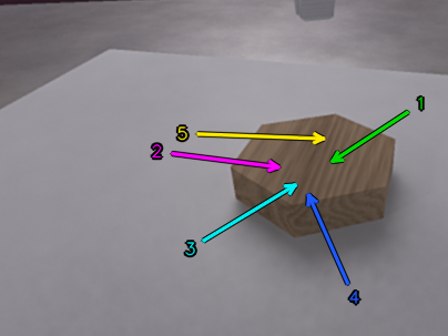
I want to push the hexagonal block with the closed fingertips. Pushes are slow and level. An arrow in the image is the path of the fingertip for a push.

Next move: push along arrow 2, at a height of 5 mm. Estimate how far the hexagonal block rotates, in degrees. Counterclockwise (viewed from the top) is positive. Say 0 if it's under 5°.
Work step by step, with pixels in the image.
The push goes from [172, 153] to [278, 167].
In the image, it goes mostly right.
The center of mass is at [317, 167]. Projected to the push's height, it's at [318, 173].
The push's line passes through the center of mass.
Pushing right, through the center of mass, slides it with almost no turn.
Answer: 0
